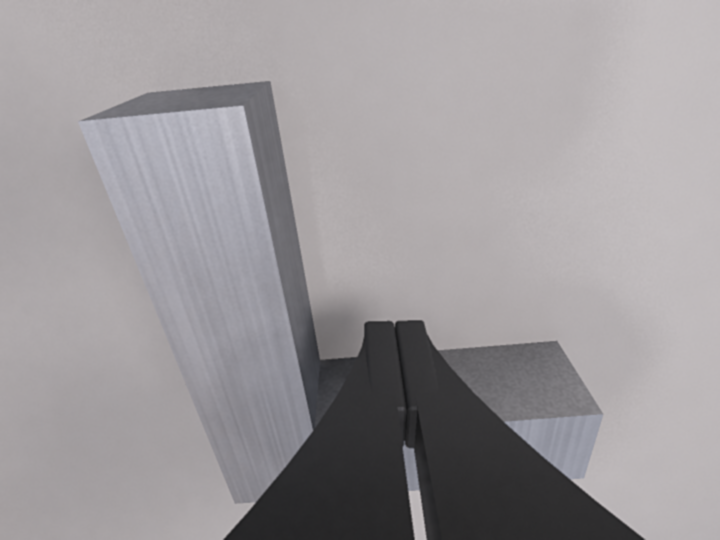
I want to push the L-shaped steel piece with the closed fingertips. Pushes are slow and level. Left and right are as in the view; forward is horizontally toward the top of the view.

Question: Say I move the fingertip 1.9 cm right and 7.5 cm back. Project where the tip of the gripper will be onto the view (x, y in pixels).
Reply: [437, 502]

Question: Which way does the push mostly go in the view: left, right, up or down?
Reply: down

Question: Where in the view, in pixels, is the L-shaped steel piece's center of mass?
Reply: [337, 364]

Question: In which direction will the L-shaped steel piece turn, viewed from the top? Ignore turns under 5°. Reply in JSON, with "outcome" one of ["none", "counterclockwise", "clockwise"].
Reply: {"outcome": "clockwise"}
